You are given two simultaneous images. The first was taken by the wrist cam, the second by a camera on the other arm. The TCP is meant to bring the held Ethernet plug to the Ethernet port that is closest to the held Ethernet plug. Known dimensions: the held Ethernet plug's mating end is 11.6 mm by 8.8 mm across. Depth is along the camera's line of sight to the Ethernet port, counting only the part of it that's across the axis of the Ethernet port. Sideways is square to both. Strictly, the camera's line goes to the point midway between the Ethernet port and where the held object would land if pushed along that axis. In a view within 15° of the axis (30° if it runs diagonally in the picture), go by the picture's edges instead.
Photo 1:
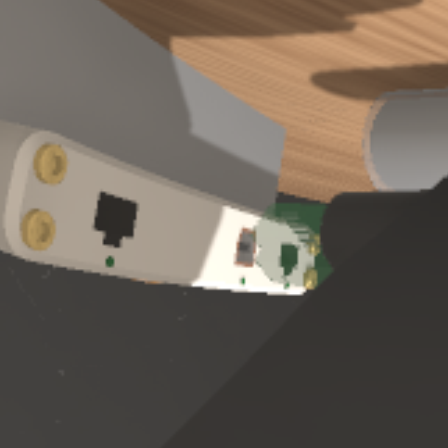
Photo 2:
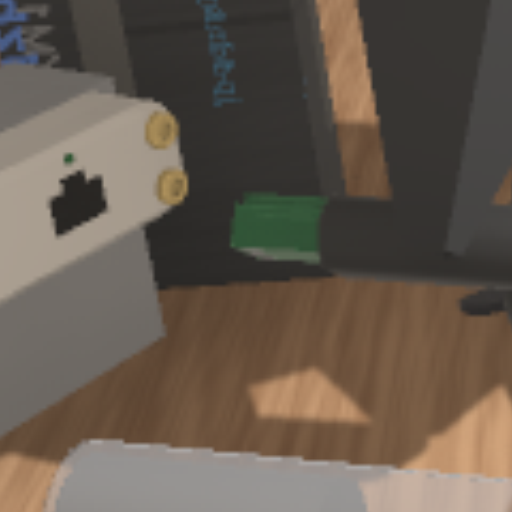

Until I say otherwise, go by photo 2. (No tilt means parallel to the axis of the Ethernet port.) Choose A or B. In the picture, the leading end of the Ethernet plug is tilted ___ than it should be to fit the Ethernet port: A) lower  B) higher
A

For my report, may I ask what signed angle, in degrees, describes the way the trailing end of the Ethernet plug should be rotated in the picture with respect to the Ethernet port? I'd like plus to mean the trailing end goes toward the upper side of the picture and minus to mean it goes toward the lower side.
-8.1°

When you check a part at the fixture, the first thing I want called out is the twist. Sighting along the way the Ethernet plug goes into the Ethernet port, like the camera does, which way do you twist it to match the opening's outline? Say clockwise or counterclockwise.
counterclockwise

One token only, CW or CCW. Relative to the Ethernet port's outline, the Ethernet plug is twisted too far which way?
CW

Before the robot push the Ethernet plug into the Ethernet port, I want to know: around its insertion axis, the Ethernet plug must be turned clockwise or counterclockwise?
Counterclockwise

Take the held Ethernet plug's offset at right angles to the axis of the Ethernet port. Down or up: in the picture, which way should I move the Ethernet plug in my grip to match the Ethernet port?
down

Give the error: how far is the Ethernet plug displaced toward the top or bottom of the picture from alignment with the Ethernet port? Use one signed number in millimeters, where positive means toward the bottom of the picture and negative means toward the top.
-1.8 mm

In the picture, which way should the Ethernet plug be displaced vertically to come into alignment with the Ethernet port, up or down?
Down

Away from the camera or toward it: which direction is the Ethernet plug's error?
Away from the camera.

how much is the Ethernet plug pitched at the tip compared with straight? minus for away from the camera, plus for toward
+18.7°

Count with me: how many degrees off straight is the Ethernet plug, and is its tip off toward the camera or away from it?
18.7 degrees, toward the camera.

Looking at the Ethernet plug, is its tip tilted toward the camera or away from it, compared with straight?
toward
